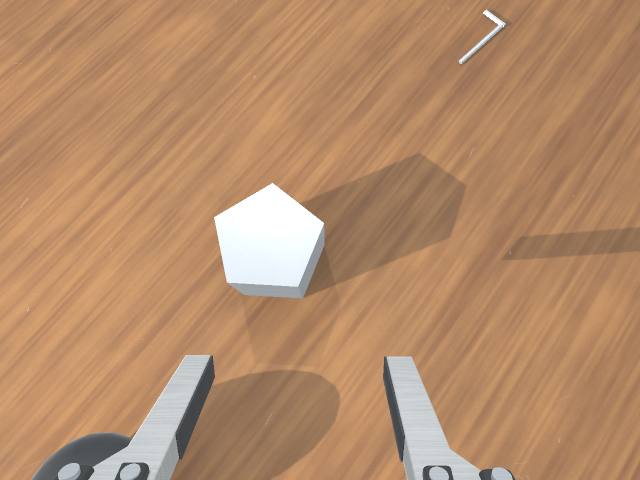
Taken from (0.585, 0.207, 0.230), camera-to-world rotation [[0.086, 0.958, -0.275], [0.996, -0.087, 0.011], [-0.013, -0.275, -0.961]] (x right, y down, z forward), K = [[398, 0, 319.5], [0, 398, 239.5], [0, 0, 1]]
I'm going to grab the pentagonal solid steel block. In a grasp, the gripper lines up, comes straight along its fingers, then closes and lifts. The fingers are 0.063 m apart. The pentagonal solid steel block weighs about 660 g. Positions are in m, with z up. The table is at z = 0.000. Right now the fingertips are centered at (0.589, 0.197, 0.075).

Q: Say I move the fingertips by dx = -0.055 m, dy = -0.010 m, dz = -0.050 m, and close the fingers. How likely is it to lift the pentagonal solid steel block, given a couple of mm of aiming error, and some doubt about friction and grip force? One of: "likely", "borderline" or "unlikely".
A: likely

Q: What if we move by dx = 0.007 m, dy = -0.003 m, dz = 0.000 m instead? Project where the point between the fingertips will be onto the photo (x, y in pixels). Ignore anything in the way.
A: (290, 387)

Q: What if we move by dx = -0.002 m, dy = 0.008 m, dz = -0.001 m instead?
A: (318, 358)
